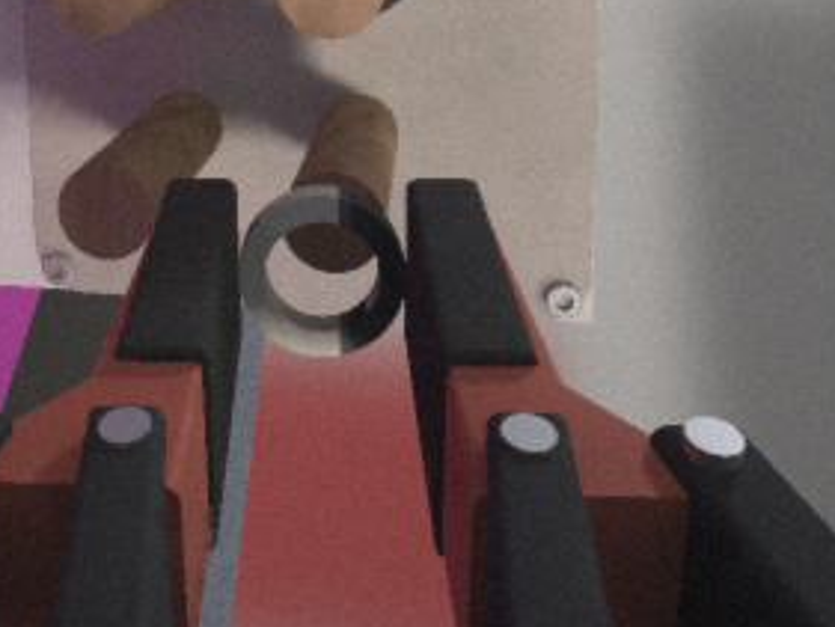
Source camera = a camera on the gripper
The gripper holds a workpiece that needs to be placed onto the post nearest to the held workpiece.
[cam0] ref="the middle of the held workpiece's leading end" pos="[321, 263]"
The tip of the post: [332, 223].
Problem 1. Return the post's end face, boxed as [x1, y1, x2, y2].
[281, 172, 385, 273]
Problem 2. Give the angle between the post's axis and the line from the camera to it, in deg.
22
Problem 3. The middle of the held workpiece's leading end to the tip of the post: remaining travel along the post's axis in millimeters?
5.3 mm
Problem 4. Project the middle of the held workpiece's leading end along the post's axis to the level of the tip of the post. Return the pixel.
[325, 248]
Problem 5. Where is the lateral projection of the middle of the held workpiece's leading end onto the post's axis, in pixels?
[328, 236]
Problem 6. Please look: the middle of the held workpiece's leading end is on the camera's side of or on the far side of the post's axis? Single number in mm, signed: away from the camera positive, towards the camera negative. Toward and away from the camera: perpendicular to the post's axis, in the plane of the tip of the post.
4.0
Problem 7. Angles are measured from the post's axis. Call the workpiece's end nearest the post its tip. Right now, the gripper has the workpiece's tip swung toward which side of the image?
Left
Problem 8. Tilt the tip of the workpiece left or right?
Right
